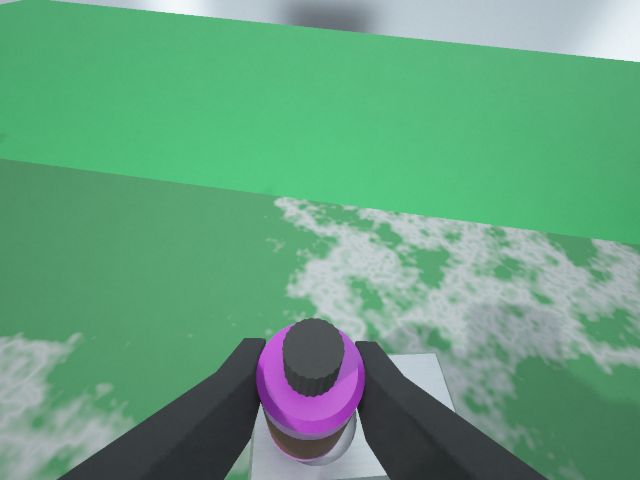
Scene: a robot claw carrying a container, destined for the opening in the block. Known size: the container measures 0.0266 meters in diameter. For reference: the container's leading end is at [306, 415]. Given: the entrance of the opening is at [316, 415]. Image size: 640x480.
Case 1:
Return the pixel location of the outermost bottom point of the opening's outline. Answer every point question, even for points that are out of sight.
[315, 466]
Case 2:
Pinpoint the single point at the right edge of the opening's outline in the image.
[356, 416]
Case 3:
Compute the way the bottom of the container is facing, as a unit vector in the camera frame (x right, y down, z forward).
[-0.06, 0.69, 0.73]
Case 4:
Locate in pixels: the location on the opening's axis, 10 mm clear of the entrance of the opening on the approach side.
[317, 408]
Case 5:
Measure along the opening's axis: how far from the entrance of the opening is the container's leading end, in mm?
Can't tell exactly from nearly end-on: about 0 to 10 mm. A side view would settle it.
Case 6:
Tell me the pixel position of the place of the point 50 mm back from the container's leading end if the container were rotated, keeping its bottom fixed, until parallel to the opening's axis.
[311, 361]
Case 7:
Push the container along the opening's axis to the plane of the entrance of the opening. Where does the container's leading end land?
[305, 420]
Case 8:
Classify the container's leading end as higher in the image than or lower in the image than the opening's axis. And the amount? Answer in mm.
Lower, 1.7 mm
